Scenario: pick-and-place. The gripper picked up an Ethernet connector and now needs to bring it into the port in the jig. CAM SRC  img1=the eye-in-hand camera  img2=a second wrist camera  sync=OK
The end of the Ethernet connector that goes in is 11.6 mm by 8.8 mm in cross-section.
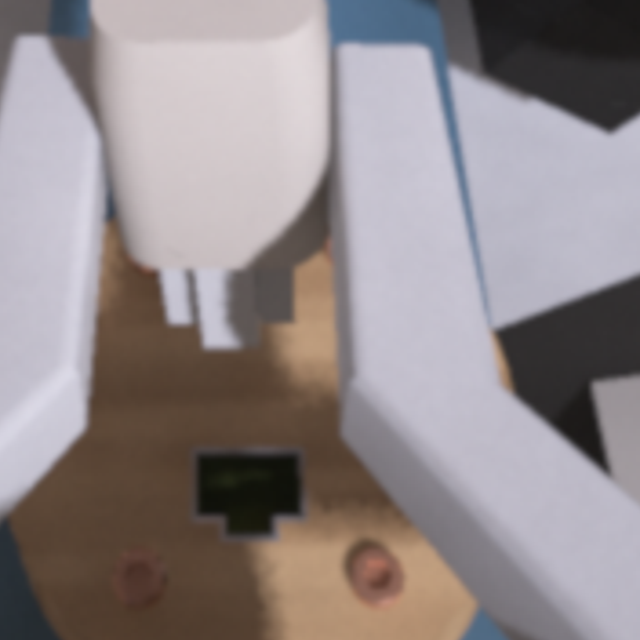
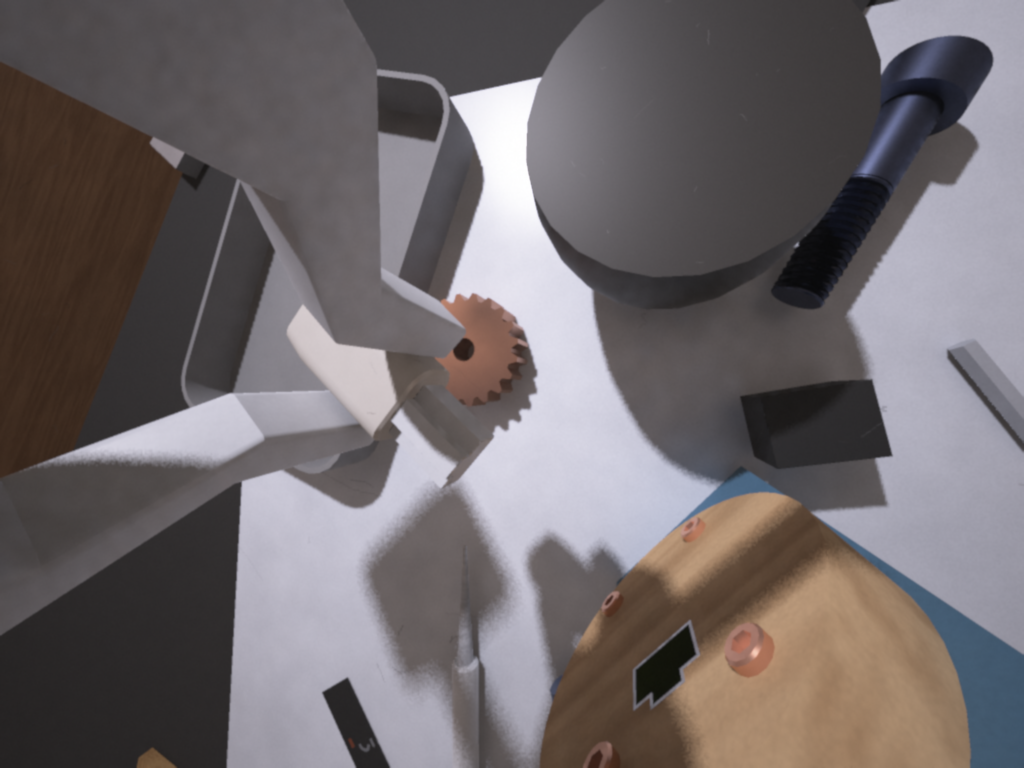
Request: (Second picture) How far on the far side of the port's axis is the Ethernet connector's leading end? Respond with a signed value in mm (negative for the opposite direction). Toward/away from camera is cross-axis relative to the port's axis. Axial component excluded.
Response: 0.6
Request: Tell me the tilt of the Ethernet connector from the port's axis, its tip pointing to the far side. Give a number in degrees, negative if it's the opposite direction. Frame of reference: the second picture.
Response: -0.5
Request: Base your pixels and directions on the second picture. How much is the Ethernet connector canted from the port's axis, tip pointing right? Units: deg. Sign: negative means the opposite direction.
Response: 1.4
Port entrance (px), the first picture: (248, 483)
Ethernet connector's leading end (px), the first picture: (232, 292)
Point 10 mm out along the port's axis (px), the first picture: (247, 446)
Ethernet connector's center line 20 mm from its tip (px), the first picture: (221, 171)
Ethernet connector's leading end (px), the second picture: (469, 462)
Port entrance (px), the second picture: (663, 663)
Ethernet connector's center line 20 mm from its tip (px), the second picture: (398, 390)
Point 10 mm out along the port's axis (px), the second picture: (613, 609)
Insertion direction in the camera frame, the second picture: [0.71, 0.67, -0.24]
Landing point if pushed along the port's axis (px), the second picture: (659, 666)
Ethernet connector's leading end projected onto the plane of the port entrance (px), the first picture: (240, 481)
